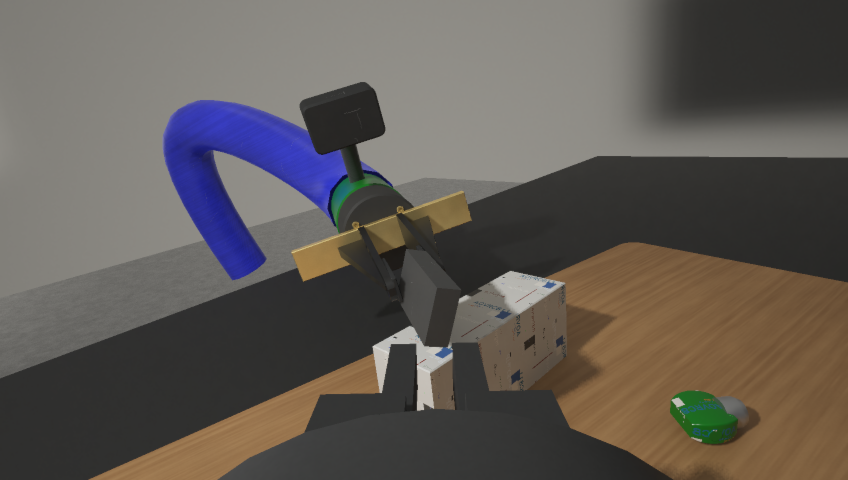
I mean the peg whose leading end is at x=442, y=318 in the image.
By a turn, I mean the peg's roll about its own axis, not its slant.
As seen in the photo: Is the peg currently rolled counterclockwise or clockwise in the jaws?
clockwise
